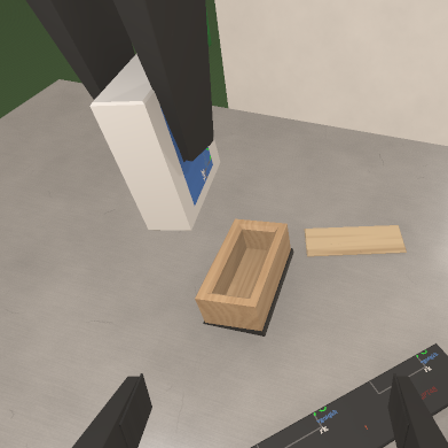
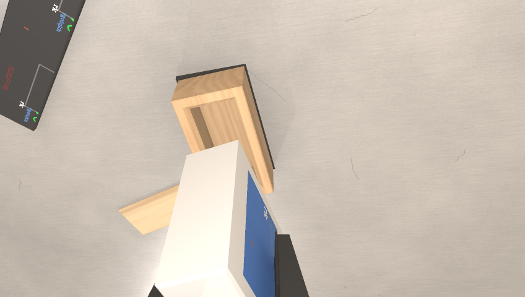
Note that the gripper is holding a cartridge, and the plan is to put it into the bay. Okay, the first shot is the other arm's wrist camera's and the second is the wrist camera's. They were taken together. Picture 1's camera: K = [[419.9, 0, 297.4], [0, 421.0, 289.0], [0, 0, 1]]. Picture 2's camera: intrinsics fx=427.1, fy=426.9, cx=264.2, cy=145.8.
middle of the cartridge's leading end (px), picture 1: (187, 194)
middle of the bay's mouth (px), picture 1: (244, 258)
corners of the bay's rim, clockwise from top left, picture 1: (241, 226), (273, 229), (247, 295), (210, 290)
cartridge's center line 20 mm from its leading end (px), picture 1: (172, 150)
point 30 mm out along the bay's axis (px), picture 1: (231, 210)
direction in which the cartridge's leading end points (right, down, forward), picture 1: [0.09, 0.65, 0.76]
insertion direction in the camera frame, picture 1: [0.09, 0.65, 0.76]
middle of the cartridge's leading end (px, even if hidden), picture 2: (239, 197)
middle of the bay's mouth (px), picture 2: (226, 150)
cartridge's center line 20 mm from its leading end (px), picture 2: (236, 243)
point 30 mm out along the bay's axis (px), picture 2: (220, 196)
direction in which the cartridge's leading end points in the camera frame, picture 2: [0.00, -0.57, 0.82]
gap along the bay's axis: 46.1 mm
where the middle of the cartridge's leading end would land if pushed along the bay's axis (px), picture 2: (244, 123)
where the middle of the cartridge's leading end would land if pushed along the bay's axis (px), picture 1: (214, 272)
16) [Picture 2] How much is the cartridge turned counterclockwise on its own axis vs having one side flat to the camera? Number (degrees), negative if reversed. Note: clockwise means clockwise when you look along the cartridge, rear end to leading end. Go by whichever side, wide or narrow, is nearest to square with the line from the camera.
24.5
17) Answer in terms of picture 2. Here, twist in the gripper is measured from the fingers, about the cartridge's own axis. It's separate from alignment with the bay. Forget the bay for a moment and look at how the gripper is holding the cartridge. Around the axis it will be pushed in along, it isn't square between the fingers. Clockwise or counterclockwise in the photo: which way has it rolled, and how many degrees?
counterclockwise, 19.7 degrees
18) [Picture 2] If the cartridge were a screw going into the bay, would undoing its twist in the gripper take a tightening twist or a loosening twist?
It would take a tightening twist of 19.7 degrees.
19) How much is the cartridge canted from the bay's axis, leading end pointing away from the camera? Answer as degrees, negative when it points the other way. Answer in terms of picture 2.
0.0
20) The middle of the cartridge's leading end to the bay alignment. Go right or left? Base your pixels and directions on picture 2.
left
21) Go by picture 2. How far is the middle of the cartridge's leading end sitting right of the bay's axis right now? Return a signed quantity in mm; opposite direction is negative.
6.7
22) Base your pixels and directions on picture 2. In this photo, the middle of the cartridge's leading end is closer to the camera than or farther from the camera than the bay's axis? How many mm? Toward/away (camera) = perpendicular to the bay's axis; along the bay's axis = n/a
14.7 mm closer
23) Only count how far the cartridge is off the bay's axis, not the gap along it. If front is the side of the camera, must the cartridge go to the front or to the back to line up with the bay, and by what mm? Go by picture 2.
To the back, 14.7 mm.
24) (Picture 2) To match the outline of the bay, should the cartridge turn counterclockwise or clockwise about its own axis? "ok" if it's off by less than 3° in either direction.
clockwise
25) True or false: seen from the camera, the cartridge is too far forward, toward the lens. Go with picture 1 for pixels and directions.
True
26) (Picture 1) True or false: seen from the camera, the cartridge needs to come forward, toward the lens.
False
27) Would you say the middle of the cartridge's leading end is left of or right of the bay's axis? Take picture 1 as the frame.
left
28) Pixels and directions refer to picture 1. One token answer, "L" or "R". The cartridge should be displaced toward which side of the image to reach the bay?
R
